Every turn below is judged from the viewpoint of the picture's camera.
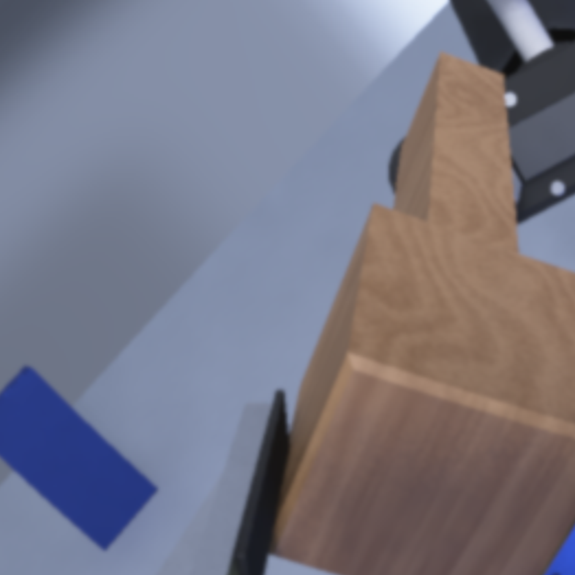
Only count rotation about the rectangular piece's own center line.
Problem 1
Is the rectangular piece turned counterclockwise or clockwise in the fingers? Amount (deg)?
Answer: 22° clockwise
